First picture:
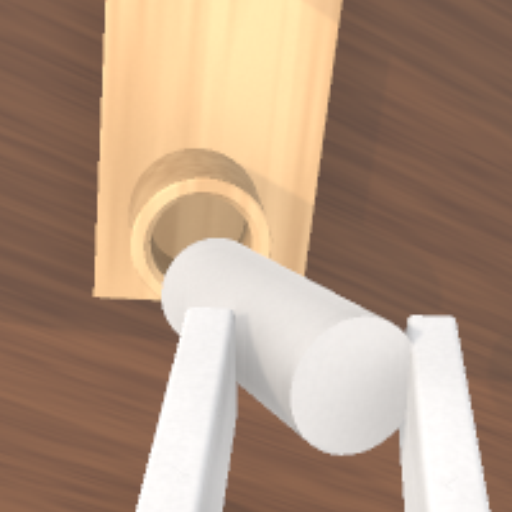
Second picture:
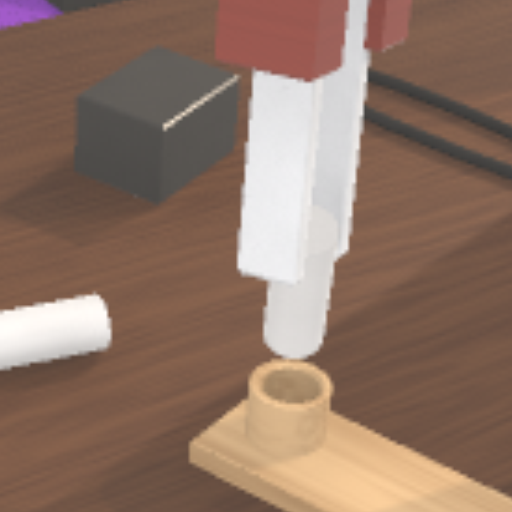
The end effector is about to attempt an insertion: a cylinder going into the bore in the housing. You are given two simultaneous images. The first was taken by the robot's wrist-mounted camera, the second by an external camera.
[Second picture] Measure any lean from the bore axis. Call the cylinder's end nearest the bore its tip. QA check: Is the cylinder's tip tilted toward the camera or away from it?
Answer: The tip is tilted 19° away from the camera.
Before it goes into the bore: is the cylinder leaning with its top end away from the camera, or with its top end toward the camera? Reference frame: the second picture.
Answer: toward
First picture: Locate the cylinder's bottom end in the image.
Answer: [213, 291]
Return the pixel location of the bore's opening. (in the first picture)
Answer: [202, 247]
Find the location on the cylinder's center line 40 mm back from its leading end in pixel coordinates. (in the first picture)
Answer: [341, 376]
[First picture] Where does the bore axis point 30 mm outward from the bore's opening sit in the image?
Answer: [218, 329]
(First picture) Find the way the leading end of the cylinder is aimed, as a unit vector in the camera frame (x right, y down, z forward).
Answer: [-0.44, -0.28, 0.85]
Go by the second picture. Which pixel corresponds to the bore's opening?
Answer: [290, 383]
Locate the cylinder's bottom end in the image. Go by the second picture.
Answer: [293, 334]
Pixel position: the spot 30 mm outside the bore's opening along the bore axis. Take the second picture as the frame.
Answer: [301, 290]
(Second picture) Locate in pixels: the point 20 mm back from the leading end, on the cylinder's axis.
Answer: [299, 287]
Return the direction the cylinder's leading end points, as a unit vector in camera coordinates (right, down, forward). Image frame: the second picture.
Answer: [-0.08, 0.53, 0.84]
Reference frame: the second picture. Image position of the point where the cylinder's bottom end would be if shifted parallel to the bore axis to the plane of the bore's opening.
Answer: [288, 383]
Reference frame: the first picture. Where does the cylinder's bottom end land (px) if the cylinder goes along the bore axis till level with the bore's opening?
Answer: [205, 250]
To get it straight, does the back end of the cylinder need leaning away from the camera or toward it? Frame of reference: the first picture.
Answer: Away from the camera
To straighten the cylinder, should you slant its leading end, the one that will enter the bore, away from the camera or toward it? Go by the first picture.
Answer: toward
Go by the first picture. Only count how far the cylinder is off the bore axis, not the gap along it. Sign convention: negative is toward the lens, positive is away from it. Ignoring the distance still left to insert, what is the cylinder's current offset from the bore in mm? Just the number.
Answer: 1
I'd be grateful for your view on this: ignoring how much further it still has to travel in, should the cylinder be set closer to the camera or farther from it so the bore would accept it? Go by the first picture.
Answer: closer
